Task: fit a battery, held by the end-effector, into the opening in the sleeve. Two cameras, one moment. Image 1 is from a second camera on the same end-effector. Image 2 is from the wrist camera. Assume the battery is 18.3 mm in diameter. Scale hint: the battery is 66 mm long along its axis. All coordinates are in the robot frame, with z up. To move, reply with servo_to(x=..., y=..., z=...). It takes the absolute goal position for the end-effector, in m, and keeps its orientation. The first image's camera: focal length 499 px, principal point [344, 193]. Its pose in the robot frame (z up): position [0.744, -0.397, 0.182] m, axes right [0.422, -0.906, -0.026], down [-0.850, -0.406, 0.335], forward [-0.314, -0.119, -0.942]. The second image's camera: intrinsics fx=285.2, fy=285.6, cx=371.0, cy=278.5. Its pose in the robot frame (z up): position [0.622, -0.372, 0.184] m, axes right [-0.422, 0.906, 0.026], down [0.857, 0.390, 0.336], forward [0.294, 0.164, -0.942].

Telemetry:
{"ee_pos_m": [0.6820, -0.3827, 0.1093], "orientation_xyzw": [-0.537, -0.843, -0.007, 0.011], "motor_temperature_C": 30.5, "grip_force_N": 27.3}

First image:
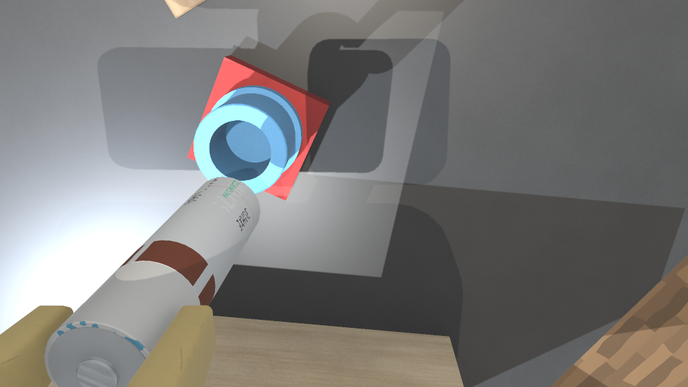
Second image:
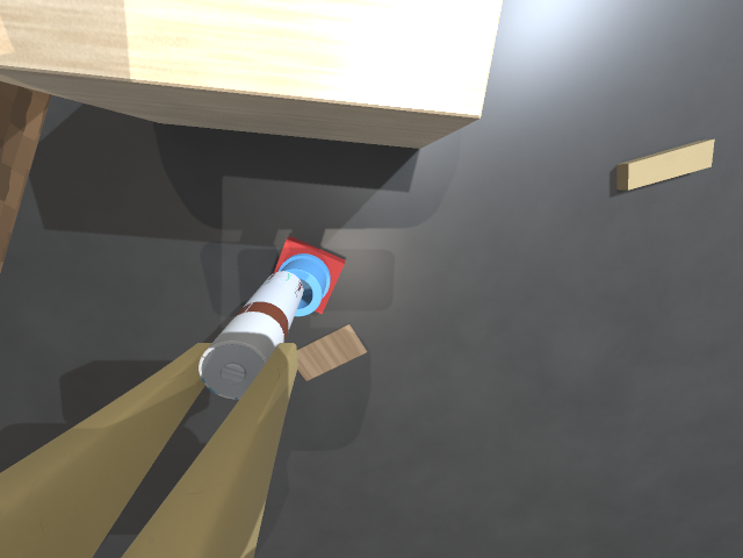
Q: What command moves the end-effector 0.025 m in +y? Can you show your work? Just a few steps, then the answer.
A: Now at [0.6820, -0.3827, 0.1093]
Move by [0.0000, 0.0250, 0.0000]
x: 0.6820 + 0.0000 = 0.6820
y: -0.3827 + 0.0250 = -0.3577
z: 0.1093 + 0.0000 = 0.1093
Answer: servo_to(x=0.6820, y=-0.3577, z=0.1093)
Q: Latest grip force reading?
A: 27.3 N
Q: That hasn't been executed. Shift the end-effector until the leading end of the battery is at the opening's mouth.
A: servo_to(x=0.6916, y=-0.3779, z=0.0894)
